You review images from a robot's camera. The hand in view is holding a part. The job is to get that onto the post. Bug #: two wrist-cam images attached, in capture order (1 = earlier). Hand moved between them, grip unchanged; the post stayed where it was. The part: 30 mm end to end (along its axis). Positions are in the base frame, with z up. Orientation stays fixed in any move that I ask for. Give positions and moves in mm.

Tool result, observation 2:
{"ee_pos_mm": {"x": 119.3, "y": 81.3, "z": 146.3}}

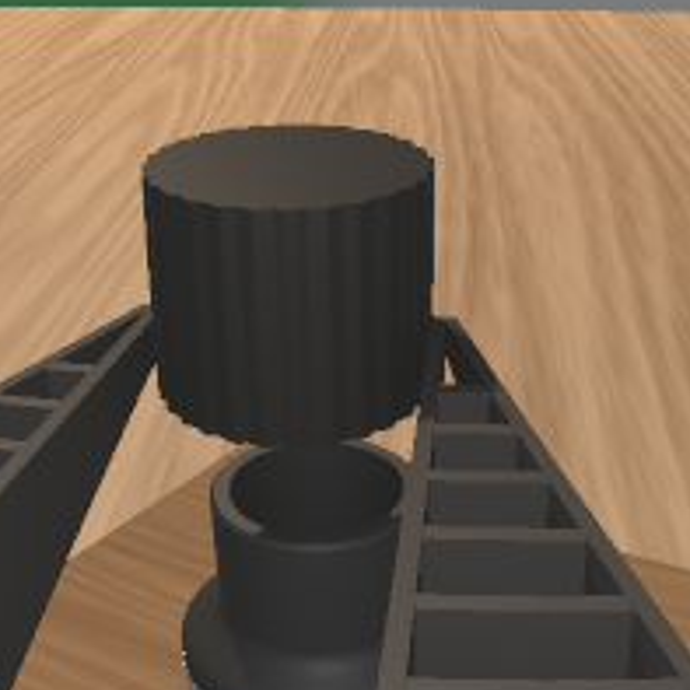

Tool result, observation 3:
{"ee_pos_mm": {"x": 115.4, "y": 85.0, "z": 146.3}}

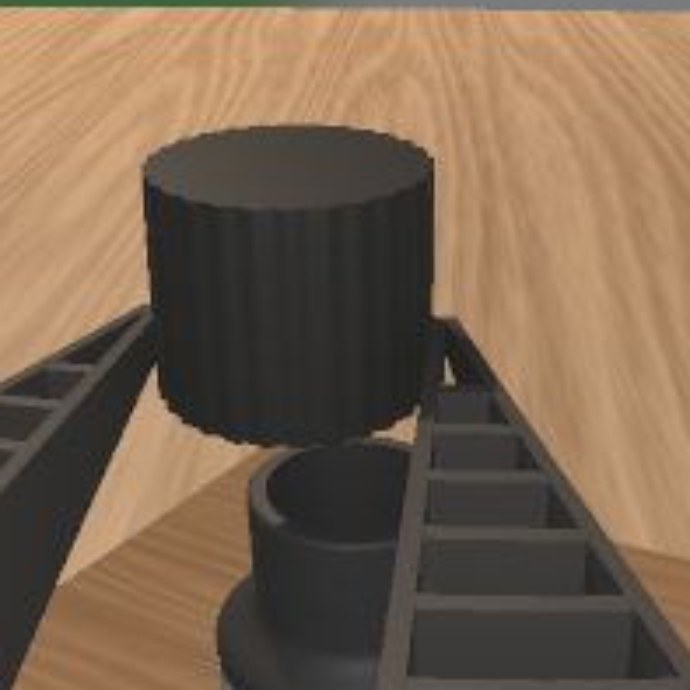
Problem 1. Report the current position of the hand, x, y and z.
{"x": 115.4, "y": 85.0, "z": 146.3}
